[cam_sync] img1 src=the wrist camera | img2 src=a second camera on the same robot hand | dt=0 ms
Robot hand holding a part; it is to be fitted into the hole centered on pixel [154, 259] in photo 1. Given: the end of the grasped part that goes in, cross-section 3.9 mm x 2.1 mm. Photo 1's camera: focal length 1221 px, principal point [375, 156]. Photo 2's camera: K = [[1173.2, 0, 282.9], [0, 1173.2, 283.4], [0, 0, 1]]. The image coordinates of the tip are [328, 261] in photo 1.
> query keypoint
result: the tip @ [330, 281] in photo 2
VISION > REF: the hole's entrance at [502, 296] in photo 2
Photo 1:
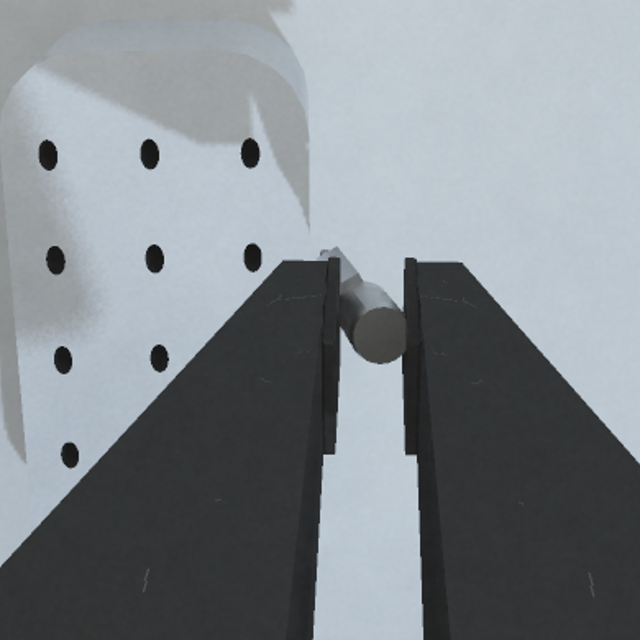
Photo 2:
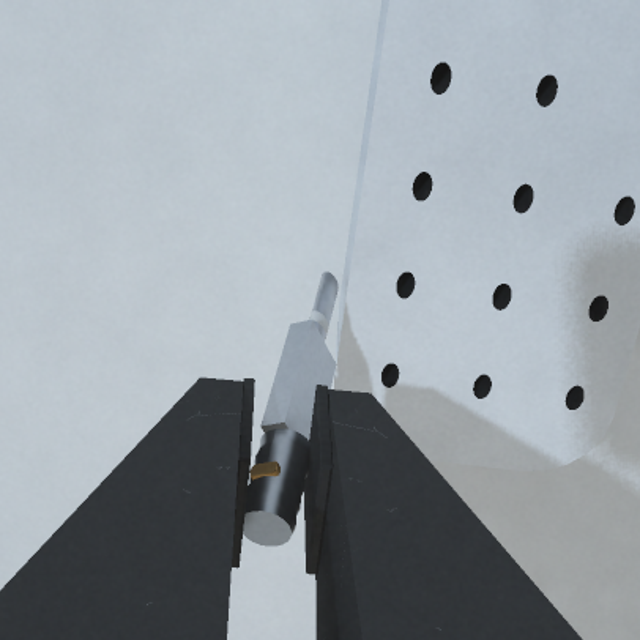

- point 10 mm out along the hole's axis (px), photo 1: [146, 286]
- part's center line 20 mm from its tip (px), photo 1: [348, 288]
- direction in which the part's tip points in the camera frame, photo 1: [-0.16, -0.09, 0.98]
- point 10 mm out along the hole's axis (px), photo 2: [508, 332]
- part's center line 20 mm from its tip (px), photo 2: [305, 376]
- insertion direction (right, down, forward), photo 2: [0.07, -0.48, 0.88]
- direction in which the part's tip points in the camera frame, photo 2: [0.19, -0.63, 0.76]
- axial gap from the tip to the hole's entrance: 1.6 mm
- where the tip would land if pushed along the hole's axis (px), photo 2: [330, 276]
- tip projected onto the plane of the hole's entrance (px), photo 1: [328, 256]

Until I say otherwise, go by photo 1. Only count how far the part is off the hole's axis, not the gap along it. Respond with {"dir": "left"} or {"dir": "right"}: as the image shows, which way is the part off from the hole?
{"dir": "right"}

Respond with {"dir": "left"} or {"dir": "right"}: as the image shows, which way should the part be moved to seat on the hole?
{"dir": "left"}

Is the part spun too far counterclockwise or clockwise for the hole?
Counterclockwise

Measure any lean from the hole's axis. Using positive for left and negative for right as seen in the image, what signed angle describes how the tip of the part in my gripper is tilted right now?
4°

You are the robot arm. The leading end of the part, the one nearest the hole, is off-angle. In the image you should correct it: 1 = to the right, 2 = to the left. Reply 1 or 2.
1

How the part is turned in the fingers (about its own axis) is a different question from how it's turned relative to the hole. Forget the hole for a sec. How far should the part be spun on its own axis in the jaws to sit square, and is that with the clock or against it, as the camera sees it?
30 degrees with the clock

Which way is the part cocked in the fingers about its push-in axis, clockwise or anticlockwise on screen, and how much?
anticlockwise, 30°

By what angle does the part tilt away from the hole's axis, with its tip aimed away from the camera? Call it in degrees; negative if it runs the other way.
12

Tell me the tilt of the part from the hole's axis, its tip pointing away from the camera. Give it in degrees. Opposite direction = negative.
12

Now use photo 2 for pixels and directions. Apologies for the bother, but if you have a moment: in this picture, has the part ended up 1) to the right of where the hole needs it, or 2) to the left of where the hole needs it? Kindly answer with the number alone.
2

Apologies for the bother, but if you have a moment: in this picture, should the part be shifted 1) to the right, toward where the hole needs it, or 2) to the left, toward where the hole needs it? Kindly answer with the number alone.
1
